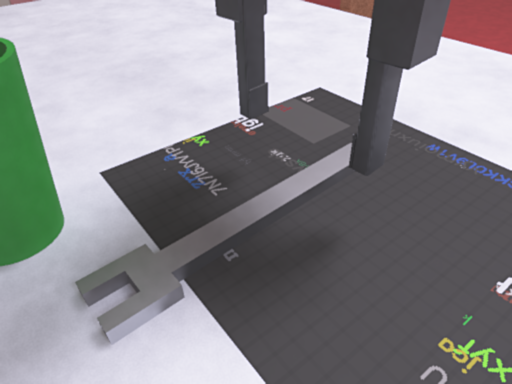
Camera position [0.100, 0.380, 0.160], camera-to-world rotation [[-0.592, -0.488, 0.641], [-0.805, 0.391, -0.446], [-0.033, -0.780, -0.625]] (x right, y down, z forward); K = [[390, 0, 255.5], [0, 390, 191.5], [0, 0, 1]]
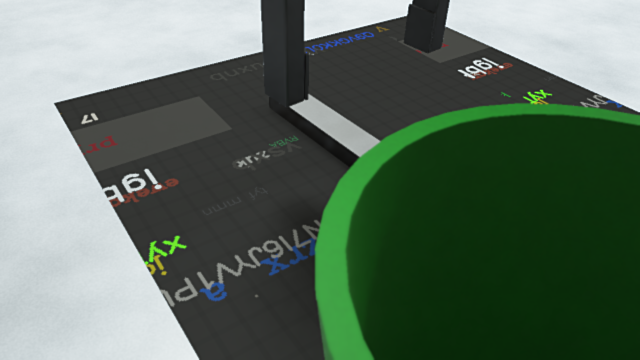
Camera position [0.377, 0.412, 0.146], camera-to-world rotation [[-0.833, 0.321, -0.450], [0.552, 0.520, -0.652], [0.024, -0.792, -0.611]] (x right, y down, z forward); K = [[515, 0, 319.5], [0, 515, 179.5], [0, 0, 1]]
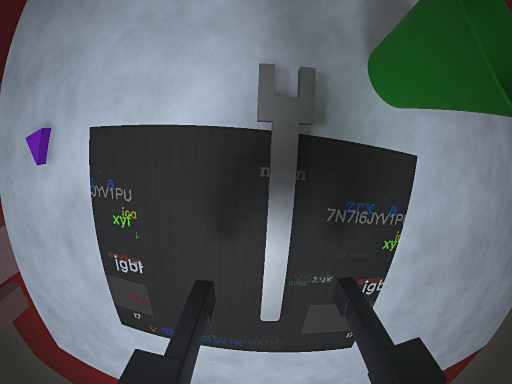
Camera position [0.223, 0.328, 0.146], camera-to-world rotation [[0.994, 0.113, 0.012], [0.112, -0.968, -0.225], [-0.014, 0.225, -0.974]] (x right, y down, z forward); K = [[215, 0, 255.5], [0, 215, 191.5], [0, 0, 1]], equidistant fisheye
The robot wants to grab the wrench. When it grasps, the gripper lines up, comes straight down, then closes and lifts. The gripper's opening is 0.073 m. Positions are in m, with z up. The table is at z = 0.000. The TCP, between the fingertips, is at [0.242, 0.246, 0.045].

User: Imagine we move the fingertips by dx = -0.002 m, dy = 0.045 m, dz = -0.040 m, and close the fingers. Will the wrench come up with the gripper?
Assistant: Yes

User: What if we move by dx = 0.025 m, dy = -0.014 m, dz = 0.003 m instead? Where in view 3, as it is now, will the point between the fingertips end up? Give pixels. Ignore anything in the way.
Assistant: [311, 312]

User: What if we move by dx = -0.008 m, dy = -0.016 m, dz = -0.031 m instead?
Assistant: [260, 281]

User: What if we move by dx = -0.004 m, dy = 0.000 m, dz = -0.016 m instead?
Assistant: [268, 276]

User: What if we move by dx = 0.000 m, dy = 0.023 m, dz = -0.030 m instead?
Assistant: [278, 237]

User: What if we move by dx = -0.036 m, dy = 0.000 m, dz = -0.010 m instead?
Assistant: [218, 275]

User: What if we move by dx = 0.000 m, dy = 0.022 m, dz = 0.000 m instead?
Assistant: [282, 262]
